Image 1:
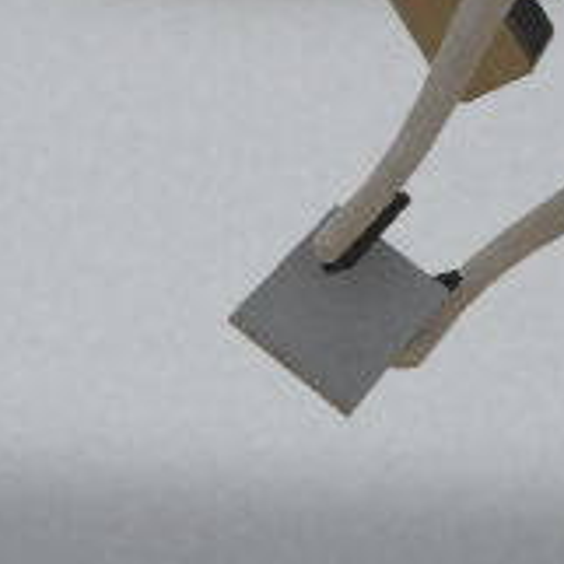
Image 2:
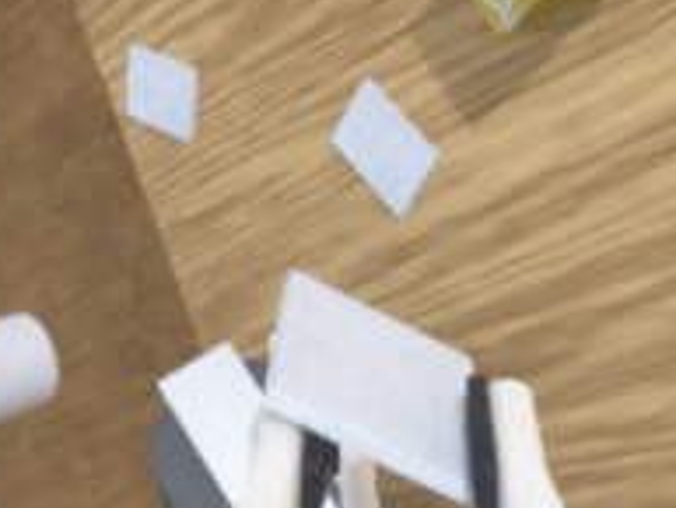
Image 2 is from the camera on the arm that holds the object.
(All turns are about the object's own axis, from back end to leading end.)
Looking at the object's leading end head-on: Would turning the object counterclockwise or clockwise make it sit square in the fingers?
clockwise
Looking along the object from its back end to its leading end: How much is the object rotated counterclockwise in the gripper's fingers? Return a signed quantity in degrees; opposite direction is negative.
-28.3
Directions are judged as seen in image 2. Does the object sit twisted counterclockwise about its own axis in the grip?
no
